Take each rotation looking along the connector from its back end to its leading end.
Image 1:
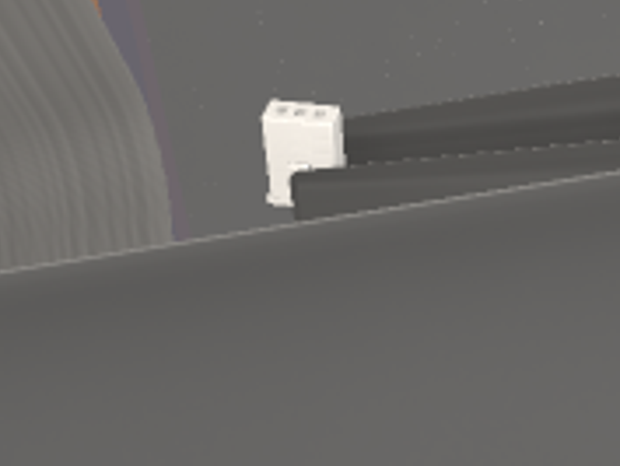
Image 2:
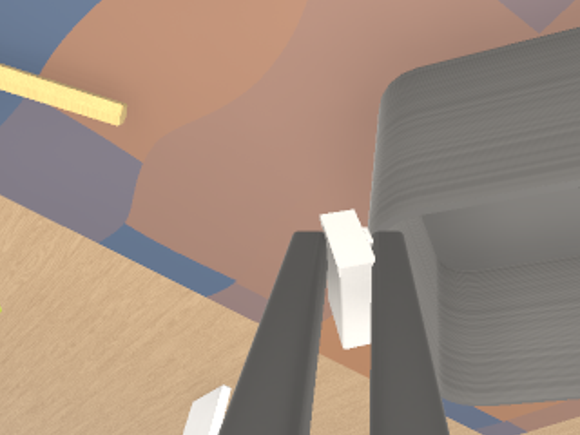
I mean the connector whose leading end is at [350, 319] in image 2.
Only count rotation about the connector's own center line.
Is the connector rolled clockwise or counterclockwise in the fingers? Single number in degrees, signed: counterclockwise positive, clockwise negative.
+16
